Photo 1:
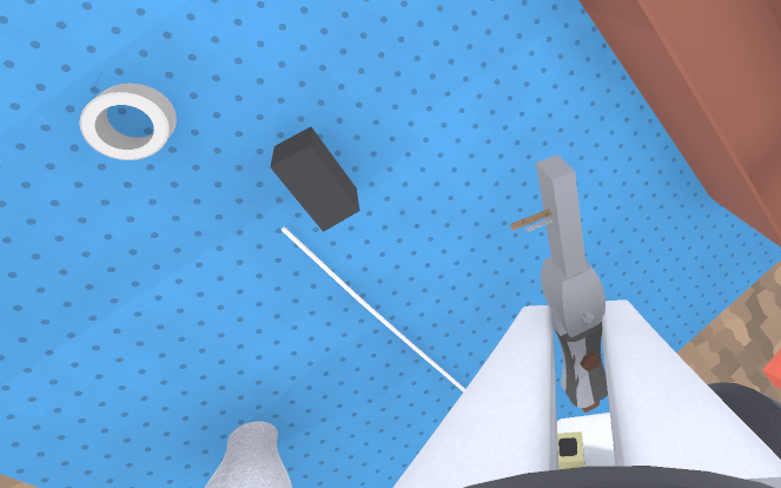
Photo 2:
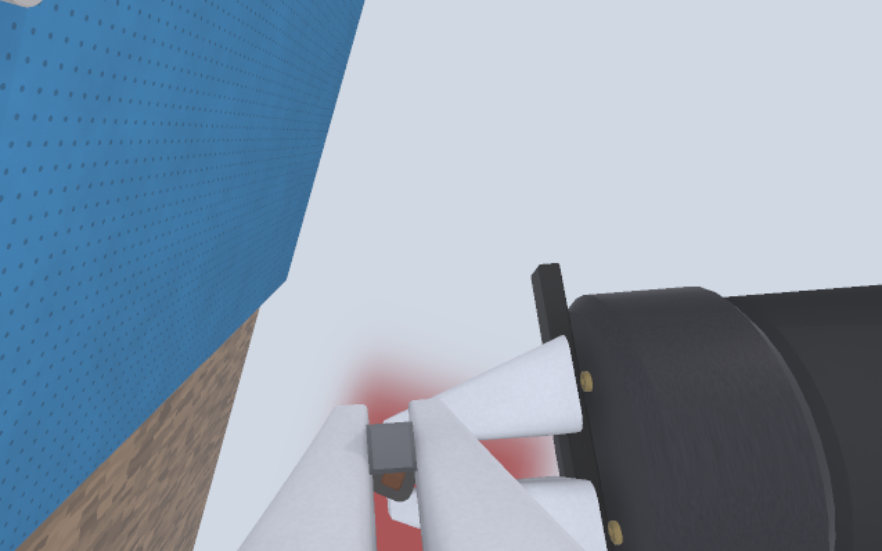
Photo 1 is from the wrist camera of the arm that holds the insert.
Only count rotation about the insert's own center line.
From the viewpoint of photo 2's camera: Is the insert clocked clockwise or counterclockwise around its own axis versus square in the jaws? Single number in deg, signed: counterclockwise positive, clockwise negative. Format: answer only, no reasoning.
-25
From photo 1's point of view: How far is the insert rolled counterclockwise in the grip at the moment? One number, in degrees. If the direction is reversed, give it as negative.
25
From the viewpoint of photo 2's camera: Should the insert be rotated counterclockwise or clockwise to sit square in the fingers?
Counterclockwise
